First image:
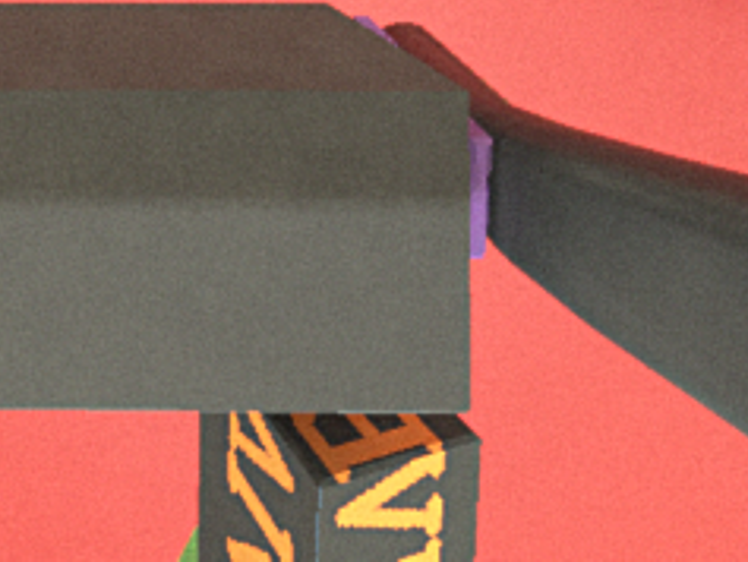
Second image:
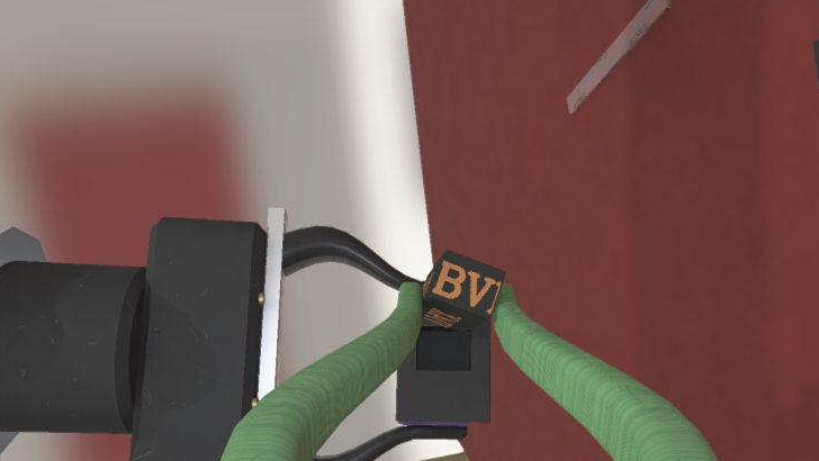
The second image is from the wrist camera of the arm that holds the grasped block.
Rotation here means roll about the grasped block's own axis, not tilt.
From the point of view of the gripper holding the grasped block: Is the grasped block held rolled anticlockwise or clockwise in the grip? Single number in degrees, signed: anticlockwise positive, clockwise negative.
-19
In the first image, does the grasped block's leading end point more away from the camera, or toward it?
Toward
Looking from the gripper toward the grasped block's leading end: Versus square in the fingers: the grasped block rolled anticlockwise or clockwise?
Clockwise
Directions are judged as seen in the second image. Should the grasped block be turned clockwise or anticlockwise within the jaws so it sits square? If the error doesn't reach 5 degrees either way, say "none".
Anticlockwise
